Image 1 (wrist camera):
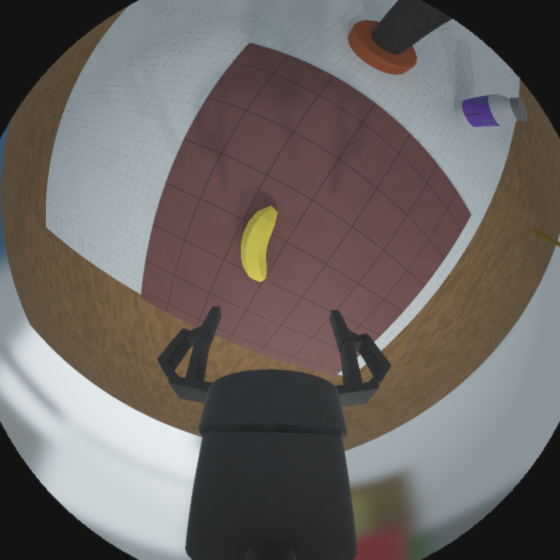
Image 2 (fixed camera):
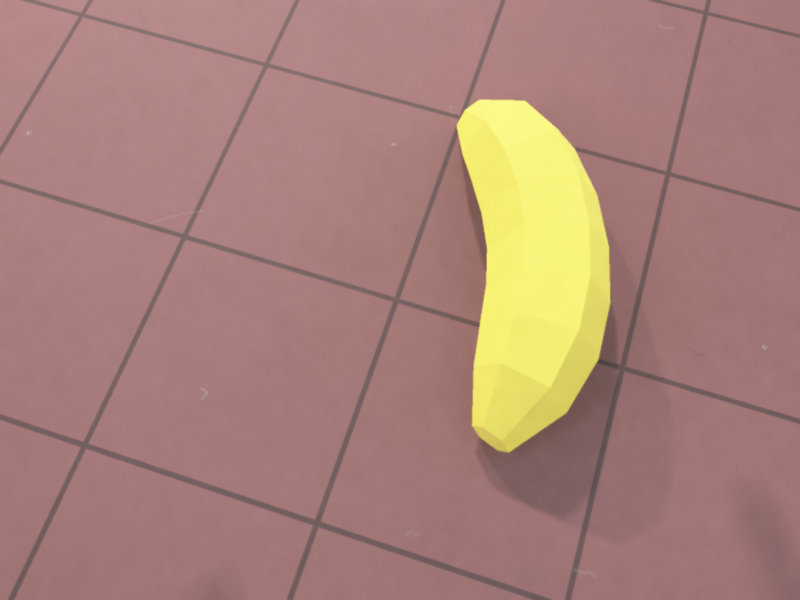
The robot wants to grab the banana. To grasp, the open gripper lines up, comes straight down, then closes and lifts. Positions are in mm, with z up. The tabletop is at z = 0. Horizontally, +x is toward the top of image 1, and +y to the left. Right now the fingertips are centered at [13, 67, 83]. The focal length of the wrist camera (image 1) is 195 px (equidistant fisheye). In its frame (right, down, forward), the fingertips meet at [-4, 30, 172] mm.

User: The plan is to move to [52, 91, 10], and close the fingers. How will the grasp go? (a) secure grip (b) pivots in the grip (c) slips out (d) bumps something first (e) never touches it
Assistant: a

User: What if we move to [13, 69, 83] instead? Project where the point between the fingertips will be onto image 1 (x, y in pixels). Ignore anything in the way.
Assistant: [274, 314]

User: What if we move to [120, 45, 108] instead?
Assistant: [313, 187]

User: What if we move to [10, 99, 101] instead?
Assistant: [237, 329]
